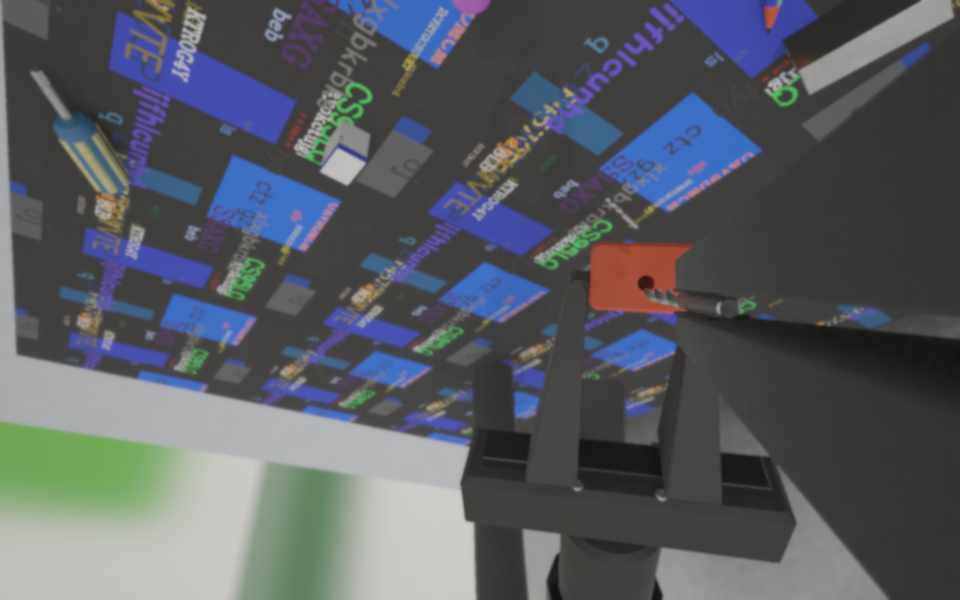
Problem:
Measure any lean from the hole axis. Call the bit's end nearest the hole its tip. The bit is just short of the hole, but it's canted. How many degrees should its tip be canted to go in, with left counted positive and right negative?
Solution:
-8°
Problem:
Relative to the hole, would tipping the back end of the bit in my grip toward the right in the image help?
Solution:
No
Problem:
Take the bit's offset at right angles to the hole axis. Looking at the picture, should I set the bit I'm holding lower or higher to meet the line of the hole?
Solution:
higher
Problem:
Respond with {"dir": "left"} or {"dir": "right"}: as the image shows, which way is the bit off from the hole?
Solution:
{"dir": "left"}
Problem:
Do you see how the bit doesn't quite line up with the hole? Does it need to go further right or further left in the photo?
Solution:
It needs to go further right.
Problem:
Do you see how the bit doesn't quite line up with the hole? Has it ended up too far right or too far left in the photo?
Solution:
It's ended up too far left.
